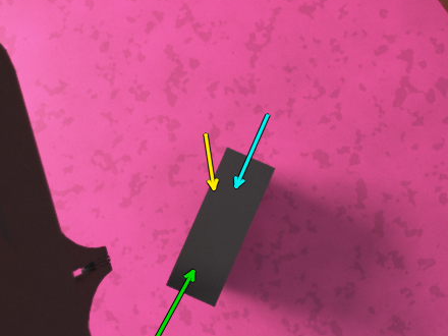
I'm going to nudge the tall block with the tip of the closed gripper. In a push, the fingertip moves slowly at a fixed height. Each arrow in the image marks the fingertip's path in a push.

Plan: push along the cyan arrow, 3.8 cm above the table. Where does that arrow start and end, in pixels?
From (267, 115) to (236, 186)

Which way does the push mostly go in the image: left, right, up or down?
down

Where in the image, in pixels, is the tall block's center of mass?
(219, 224)

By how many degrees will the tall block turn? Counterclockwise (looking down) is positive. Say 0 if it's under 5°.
0
